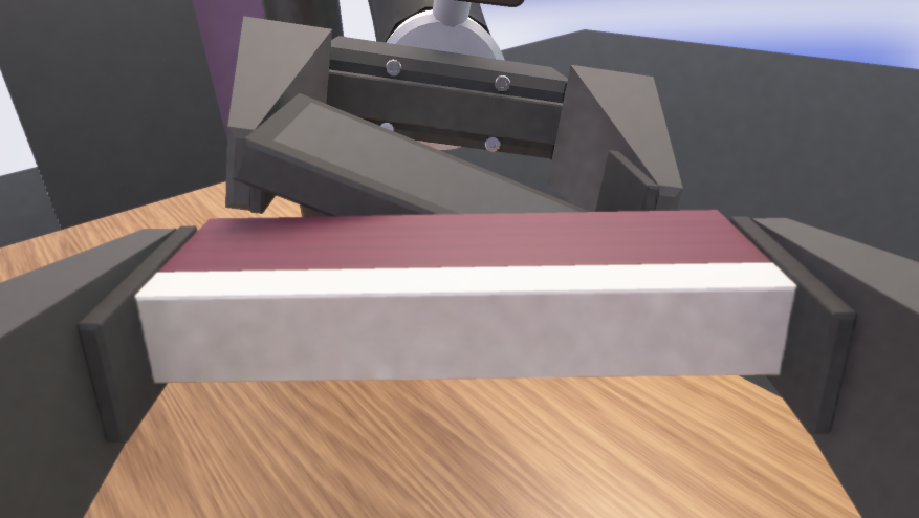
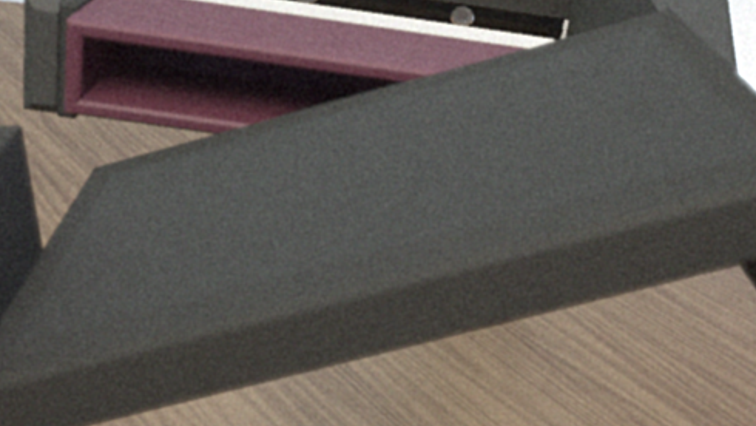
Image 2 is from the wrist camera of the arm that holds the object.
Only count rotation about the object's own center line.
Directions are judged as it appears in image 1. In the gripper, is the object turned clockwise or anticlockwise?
clockwise

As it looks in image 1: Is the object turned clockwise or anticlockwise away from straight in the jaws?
clockwise

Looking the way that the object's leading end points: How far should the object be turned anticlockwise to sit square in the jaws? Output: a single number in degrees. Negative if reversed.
-14.5

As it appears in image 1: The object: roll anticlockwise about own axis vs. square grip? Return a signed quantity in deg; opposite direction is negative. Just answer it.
-14.5
